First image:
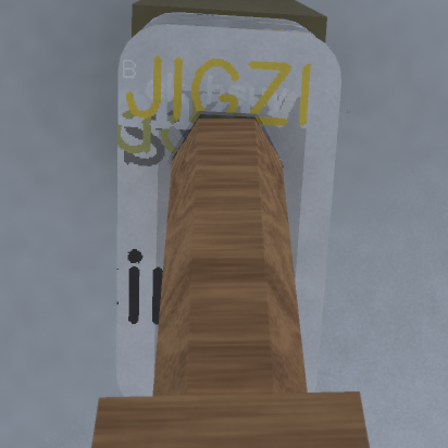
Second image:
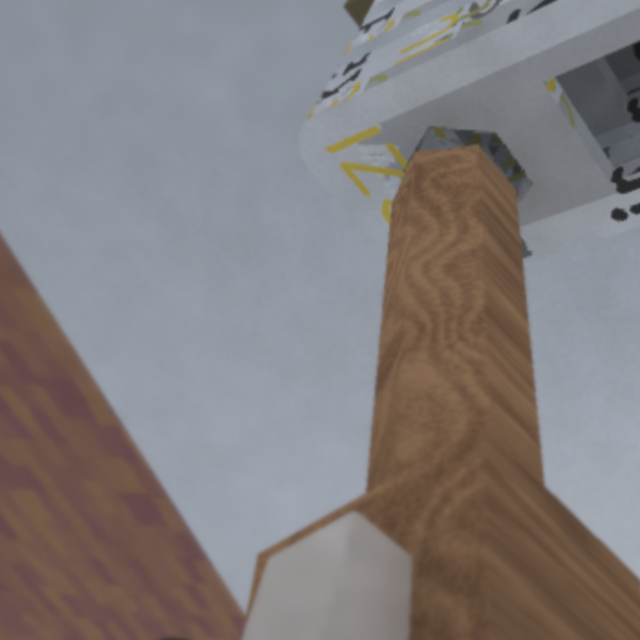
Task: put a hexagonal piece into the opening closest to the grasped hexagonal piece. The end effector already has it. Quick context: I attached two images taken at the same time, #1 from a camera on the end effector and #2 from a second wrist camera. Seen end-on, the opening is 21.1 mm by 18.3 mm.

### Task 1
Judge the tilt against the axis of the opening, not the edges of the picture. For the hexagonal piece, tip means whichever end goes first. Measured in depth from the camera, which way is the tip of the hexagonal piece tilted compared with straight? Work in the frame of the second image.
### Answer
Away from the camera

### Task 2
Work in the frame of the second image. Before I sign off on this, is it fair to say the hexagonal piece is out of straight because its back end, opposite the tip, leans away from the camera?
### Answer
No

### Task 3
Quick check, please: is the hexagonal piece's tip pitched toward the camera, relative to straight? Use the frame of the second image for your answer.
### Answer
No

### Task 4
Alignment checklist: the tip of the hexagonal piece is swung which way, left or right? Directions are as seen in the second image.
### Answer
left

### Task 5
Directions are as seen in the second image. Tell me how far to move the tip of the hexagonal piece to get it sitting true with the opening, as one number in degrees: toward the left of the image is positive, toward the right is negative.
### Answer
-10°

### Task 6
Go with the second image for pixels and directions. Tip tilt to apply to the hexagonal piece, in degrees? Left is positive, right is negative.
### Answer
-10°

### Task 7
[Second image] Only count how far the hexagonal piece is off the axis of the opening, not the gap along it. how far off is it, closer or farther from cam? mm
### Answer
farther, 1 mm

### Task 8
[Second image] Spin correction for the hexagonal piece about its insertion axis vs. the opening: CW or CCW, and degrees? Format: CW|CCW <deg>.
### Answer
CW 3

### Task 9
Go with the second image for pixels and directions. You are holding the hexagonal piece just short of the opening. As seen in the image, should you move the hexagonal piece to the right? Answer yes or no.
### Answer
Yes

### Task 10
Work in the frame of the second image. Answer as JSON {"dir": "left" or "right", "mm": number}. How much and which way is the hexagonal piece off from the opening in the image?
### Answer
{"dir": "left", "mm": 1}
